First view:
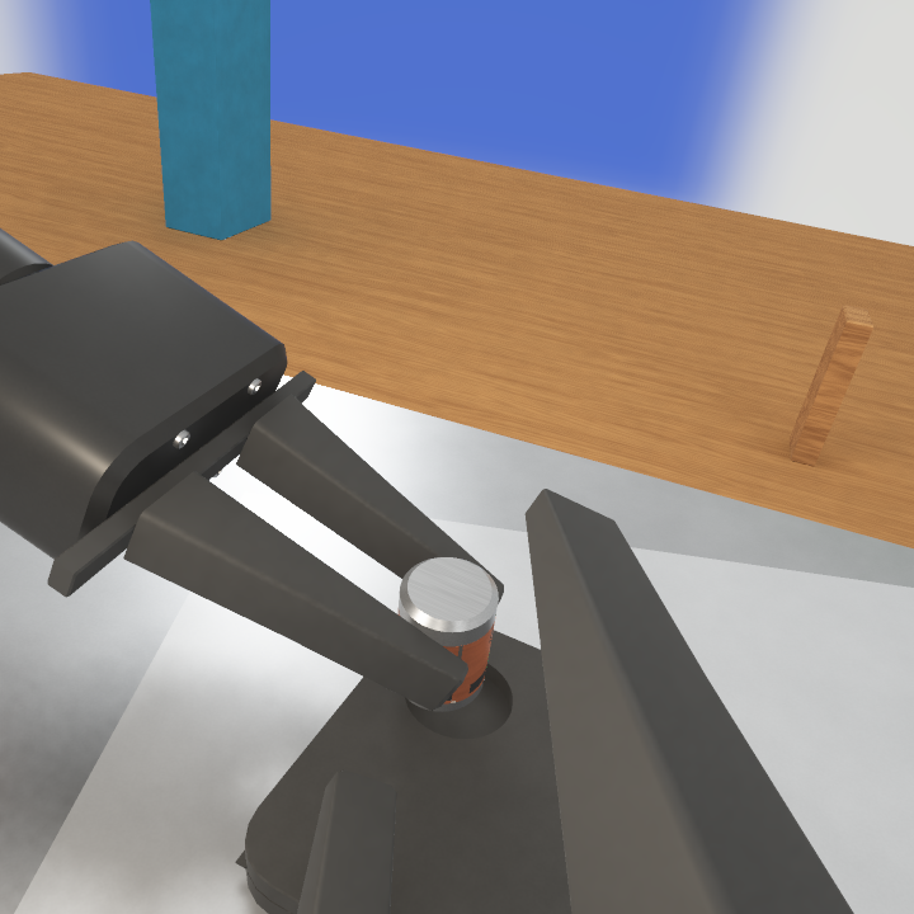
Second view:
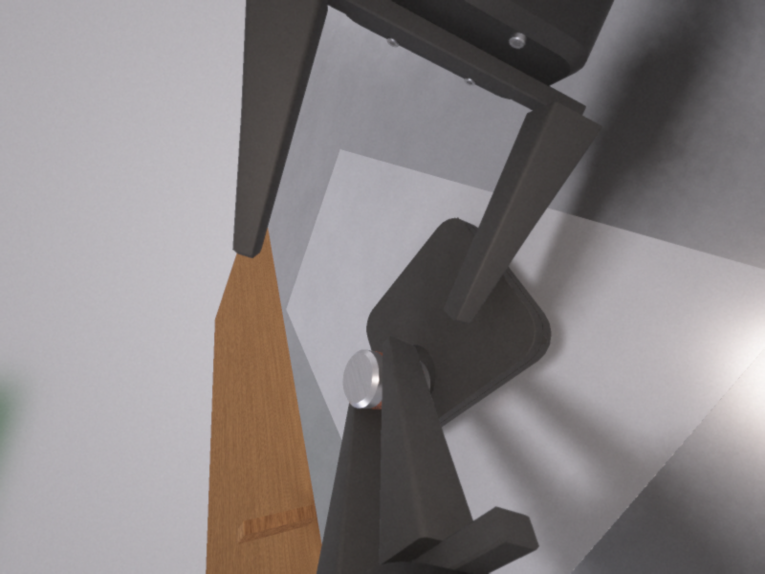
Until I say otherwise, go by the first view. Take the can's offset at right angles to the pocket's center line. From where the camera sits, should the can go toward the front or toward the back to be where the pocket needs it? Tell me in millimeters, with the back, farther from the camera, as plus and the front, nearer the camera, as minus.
-1.1 mm
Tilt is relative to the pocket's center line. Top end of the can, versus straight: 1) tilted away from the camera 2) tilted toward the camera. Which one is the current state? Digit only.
2
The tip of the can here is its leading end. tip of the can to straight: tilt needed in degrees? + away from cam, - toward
-7°
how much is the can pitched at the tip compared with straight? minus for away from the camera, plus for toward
-7°
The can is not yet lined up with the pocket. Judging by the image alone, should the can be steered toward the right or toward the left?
Toward the right
